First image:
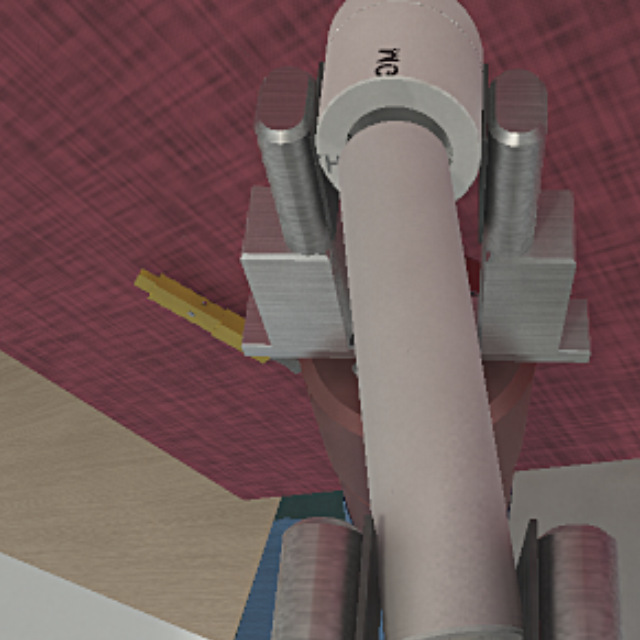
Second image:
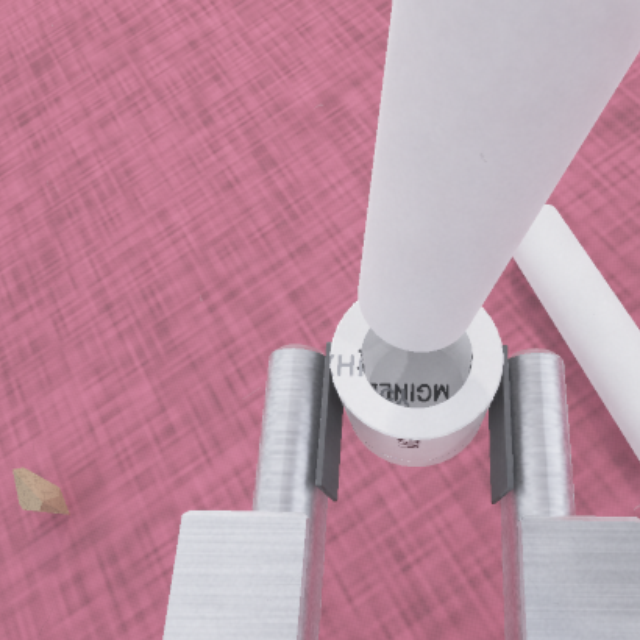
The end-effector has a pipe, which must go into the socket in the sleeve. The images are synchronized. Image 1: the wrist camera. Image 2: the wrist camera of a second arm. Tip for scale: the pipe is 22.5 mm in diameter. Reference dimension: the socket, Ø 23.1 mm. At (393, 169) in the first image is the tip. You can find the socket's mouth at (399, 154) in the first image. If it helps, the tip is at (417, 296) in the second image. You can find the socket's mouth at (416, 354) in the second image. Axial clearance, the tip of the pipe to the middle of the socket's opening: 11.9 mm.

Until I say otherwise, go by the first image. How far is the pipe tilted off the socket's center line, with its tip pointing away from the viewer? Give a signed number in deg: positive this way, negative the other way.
0

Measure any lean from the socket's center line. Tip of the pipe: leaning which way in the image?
Left
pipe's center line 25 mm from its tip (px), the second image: (444, 219)
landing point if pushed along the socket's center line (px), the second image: (417, 323)
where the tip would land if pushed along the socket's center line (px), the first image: (396, 126)
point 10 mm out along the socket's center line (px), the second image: (417, 334)
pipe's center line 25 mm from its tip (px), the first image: (406, 269)

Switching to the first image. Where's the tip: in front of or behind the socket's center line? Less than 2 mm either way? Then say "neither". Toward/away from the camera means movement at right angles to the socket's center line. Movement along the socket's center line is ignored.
in front

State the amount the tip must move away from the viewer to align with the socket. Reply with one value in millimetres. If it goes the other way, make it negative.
+7

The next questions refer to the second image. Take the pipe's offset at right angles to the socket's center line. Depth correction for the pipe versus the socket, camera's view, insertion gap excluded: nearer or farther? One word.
nearer
